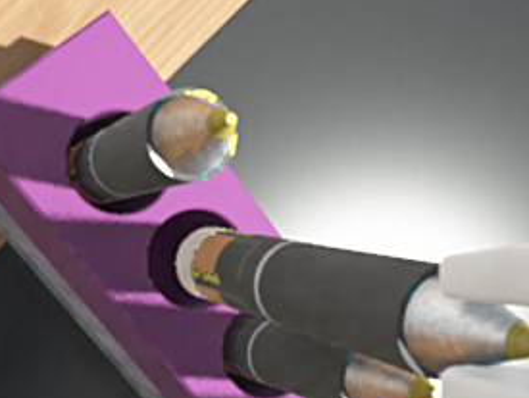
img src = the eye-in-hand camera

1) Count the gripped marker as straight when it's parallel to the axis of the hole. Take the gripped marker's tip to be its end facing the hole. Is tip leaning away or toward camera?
toward
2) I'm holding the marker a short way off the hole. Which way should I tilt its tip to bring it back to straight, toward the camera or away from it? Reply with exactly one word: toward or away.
away
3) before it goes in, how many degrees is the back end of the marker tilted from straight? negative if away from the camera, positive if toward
-2°
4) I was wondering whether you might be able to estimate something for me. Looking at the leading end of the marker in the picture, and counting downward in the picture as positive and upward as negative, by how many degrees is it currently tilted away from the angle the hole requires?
-4°
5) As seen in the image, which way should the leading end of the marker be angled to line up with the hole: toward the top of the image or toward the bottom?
bottom
